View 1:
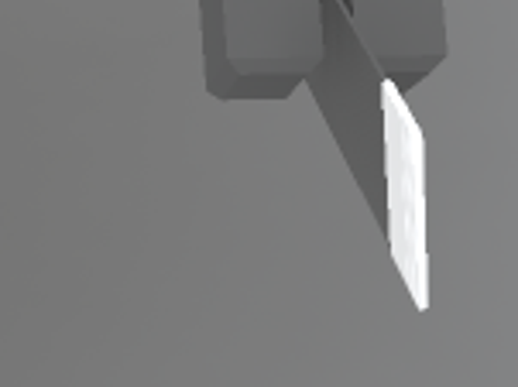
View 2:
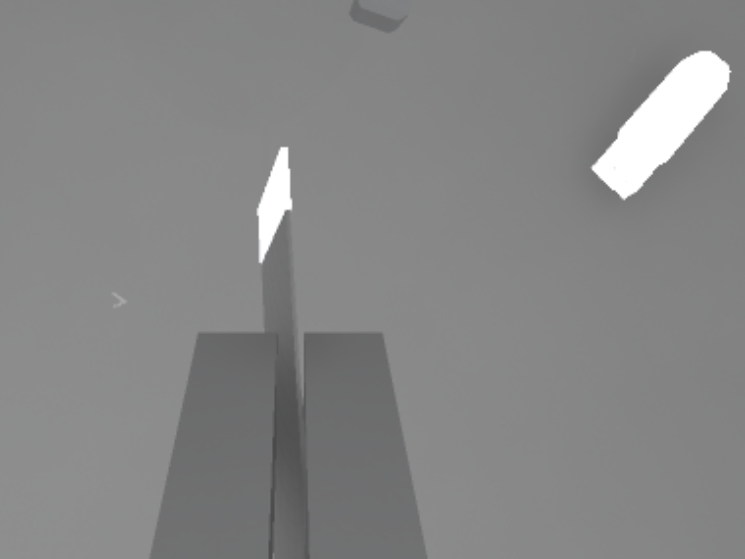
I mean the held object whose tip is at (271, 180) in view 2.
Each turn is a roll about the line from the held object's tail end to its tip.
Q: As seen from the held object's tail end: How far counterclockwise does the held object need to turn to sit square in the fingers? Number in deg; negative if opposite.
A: 10

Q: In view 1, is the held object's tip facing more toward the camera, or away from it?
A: Toward

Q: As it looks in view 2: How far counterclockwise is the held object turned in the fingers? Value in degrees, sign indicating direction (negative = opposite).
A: -10

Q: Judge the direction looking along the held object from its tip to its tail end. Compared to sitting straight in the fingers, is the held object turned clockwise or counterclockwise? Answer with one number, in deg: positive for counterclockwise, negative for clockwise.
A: 10

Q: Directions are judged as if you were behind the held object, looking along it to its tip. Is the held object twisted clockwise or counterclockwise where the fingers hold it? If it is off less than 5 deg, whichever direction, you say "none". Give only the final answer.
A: Clockwise
